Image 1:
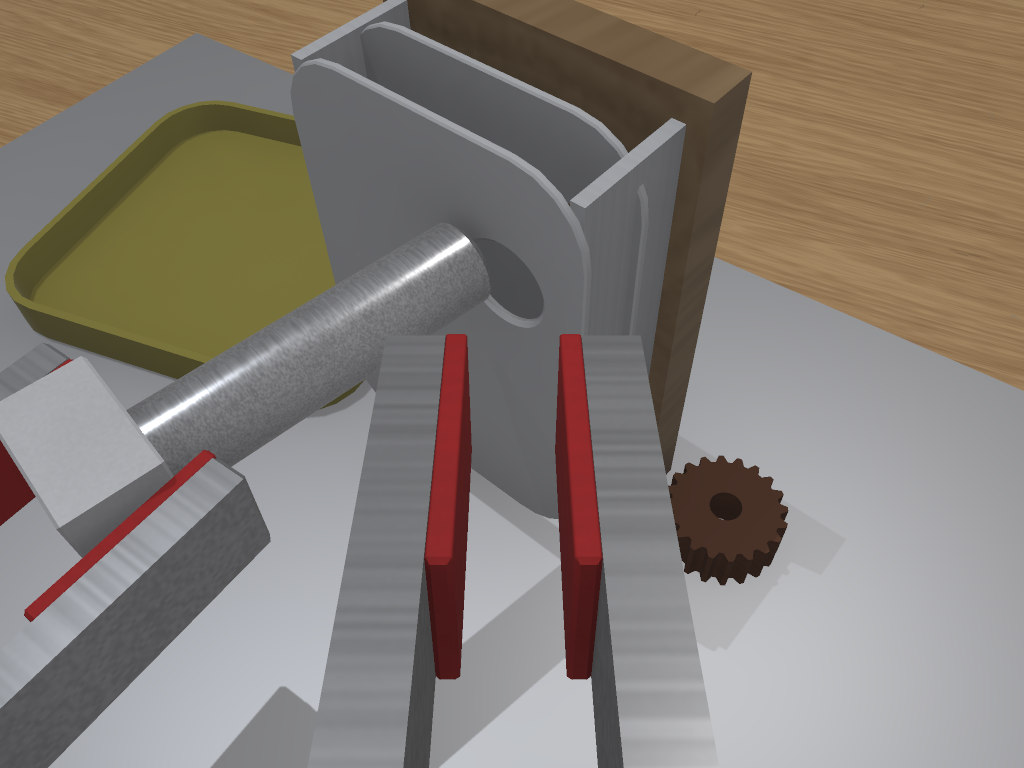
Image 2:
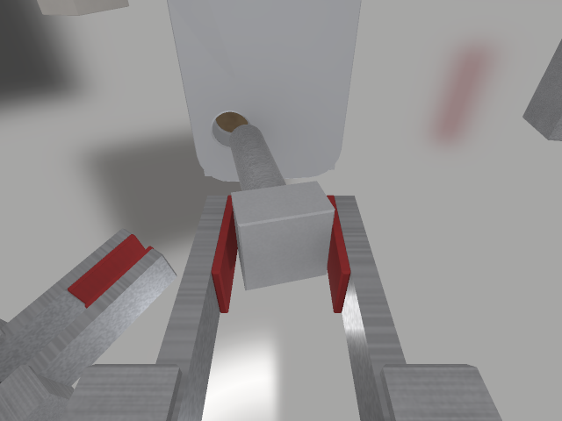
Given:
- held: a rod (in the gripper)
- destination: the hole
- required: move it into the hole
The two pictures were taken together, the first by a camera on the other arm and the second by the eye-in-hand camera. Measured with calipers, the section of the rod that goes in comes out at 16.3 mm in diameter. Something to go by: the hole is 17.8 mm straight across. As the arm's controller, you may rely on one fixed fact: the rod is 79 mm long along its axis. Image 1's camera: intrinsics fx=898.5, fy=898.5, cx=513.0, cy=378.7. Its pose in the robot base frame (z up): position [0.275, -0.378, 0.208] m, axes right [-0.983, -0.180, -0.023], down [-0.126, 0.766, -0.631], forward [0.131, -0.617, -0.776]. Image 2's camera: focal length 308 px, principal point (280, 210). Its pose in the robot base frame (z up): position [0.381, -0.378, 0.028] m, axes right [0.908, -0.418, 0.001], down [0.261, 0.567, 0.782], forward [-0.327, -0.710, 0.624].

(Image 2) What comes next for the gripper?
Swing the rod's rear end 8° left and 2° away from the camera, pivoting on its tip. Shift the rod 7.2 mm left and 3.1 mm towards the camera. Then guide it straight in.
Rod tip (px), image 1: (466, 259)
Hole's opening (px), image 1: (503, 284)
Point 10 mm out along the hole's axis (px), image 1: (467, 314)
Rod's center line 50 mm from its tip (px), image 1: (228, 408)
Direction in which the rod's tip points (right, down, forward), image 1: [0.75, -0.53, 0.38]
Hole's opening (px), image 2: (231, 130)
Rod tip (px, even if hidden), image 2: (246, 139)
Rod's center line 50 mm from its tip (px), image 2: (267, 196)
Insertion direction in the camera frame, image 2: [-0.10, -0.62, 0.78]
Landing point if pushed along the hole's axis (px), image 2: (246, 137)
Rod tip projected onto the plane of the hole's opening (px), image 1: (475, 252)

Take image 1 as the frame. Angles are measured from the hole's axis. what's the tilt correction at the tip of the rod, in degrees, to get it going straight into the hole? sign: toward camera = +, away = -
-6°

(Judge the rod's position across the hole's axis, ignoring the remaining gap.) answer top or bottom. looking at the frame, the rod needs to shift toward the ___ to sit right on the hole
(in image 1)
bottom

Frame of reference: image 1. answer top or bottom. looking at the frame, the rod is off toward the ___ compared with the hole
top
